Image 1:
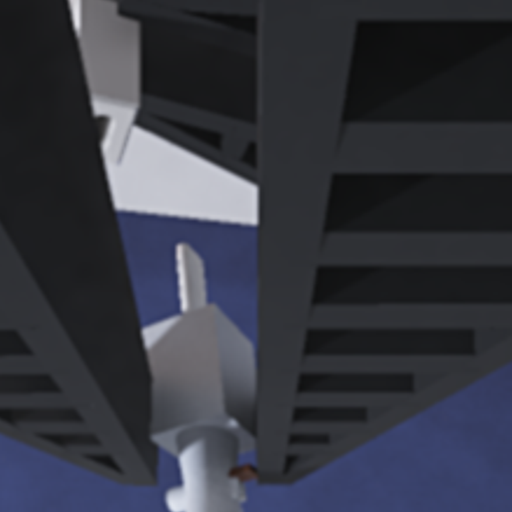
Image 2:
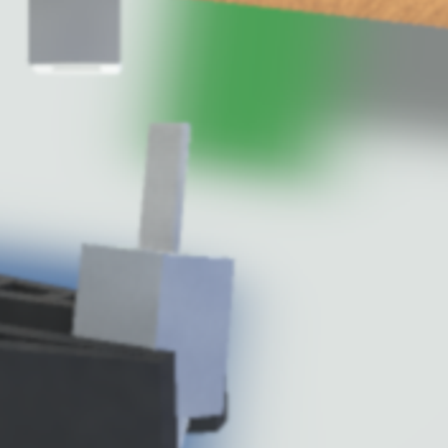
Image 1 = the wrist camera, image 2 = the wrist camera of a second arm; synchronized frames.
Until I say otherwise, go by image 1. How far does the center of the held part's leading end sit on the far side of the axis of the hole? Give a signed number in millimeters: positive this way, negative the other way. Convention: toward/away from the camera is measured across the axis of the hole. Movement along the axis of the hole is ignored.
13

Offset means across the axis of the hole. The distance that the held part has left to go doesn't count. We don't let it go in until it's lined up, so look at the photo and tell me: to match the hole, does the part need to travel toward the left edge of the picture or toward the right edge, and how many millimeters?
Toward the left edge, 10 mm

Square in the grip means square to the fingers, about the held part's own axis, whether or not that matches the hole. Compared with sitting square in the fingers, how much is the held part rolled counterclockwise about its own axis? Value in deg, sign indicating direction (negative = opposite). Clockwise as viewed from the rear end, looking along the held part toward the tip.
25

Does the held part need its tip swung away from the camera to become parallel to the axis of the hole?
no

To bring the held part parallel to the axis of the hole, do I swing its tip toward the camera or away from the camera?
toward

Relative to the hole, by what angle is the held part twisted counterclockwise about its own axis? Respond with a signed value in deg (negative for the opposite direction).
45

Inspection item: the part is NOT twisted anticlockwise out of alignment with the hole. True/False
False

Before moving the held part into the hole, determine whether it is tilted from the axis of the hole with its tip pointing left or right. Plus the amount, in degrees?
left, 3°

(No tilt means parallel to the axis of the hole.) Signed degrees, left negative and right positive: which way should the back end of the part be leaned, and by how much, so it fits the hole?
-3°
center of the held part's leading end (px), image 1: x=189, y=254
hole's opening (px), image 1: x=100, y=132
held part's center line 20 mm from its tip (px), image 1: x=203, y=397
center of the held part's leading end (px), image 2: x=169, y=123
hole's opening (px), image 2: x=75, y=69
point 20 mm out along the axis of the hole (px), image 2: x=74, y=254
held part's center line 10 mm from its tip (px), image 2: x=160, y=229
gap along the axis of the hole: 7 mm
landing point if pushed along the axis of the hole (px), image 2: x=169, y=52
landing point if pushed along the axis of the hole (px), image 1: x=188, y=206
